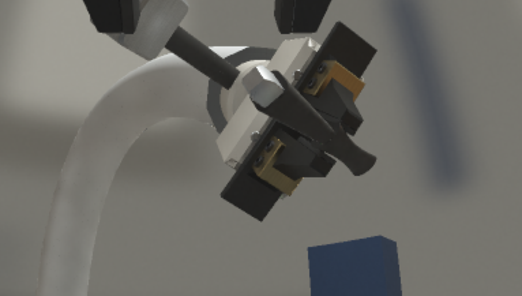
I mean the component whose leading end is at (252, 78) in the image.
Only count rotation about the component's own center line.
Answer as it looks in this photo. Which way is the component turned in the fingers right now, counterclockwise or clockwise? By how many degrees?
19° clockwise
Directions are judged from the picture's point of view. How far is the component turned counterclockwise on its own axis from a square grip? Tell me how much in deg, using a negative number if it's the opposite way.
-19
